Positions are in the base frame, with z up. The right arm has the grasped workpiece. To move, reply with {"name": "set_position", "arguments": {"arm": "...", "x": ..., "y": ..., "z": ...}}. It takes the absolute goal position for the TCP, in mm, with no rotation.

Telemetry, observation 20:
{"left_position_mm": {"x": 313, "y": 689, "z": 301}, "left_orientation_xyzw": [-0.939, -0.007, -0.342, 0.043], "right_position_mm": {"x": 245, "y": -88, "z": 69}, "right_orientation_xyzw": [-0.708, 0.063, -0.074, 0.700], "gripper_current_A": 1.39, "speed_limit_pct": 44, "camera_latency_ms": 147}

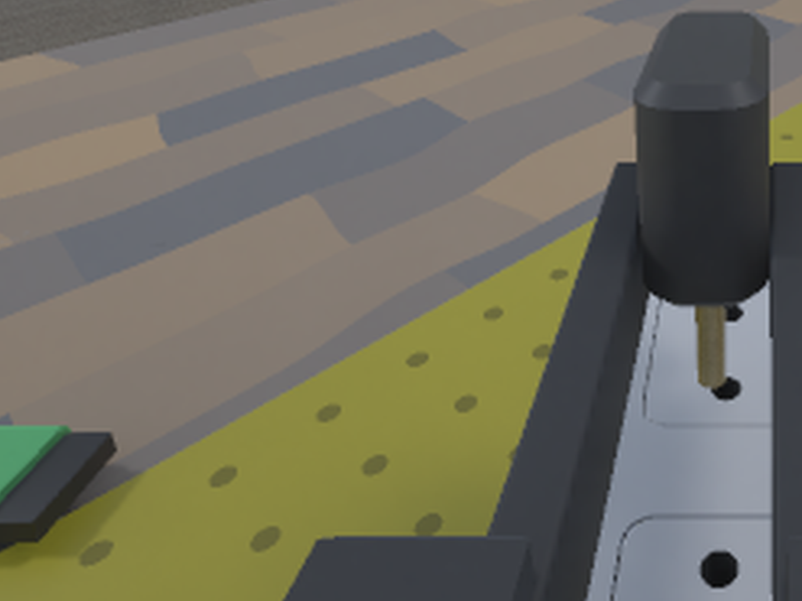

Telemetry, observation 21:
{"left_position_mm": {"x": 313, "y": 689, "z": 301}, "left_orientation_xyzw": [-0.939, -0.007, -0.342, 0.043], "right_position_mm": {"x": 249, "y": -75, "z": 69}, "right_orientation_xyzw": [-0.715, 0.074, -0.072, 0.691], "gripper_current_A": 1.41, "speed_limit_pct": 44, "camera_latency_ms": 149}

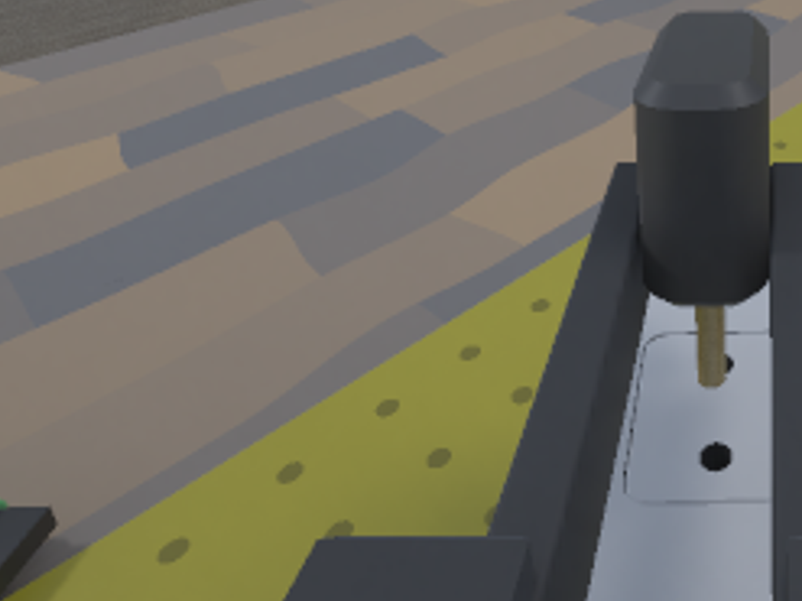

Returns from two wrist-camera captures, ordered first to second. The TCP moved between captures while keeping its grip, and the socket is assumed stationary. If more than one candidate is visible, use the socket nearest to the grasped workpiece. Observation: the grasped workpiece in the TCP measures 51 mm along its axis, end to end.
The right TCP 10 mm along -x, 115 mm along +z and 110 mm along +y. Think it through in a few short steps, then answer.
Now at {"x": 249, "y": -75, "z": 69}
Move by {"x": -10, "y": 110, "z": 115}
x: 249 - 10 = 239
y: -75 + 110 = 35
z: 69 + 115 = 184
Answer: {"name": "set_position", "arguments": {"arm": "right", "x": 239, "y": 35, "z": 184}}
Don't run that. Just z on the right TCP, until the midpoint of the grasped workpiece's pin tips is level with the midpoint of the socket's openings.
{"name": "set_position", "arguments": {"arm": "right", "x": 249, "y": -75, "z": 55}}
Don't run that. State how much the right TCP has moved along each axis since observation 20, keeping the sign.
{"x": 4, "y": 13, "z": 0}
